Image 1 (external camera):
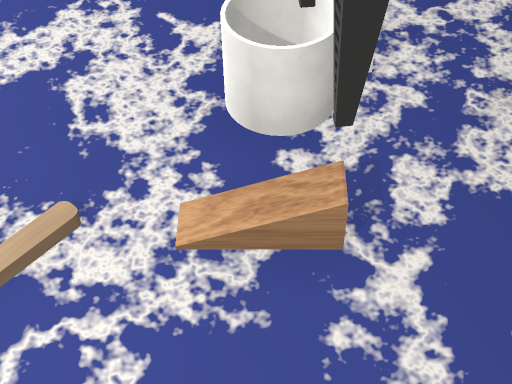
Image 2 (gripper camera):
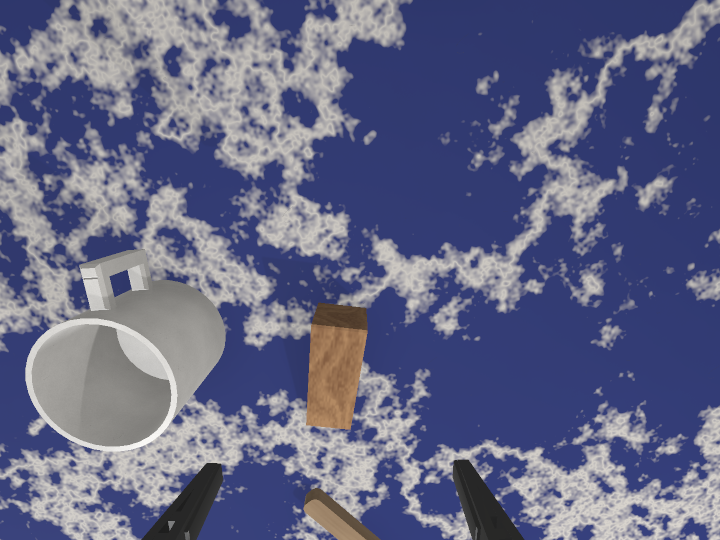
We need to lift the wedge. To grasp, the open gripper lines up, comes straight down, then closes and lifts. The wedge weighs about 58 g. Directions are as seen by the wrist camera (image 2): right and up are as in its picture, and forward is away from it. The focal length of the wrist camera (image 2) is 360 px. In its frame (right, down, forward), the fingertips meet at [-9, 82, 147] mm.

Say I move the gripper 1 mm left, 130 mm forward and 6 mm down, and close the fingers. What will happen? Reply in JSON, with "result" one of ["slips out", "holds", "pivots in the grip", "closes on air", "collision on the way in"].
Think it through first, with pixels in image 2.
Open fingertips: [286, 384] and [408, 382]
Their height above the table: 18 mm
Way in: clear.
The fingers overlap it by 6 mm from their tips.
Width at the pads: 37 mm
Once gripped, the pads press on it head-on.
Weight: about 58 g
Center of mass: [336, 359], 19 mm horizontally from the middle of where it's gripped
The pads can hold that.
Answer: {"result": "holds"}

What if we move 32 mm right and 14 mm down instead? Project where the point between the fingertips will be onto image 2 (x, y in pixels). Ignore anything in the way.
[415, 503]

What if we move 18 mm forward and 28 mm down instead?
[340, 510]

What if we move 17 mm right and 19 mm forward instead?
[378, 447]

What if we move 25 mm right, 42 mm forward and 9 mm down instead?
[390, 442]

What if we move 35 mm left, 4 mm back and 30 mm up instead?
[250, 399]

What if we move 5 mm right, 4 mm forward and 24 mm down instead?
[349, 520]
